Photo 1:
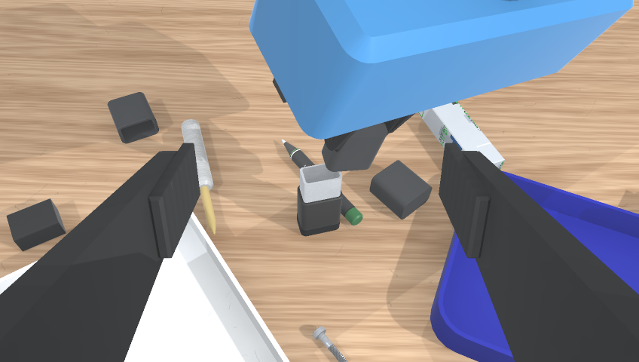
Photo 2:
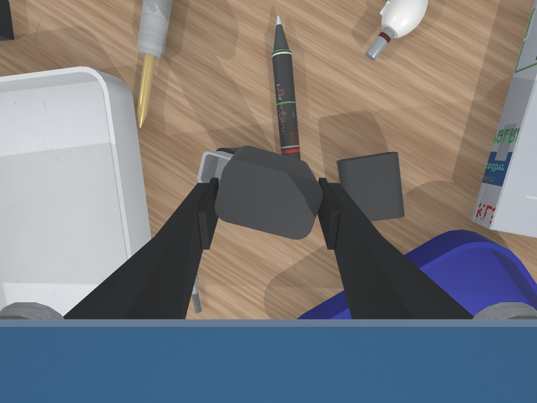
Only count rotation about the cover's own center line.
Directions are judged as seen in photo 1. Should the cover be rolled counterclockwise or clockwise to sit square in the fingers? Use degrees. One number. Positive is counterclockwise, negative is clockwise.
15.4

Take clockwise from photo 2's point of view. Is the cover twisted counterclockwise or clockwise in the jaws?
clockwise

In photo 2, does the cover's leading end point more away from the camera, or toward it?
away

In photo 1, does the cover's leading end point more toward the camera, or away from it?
away
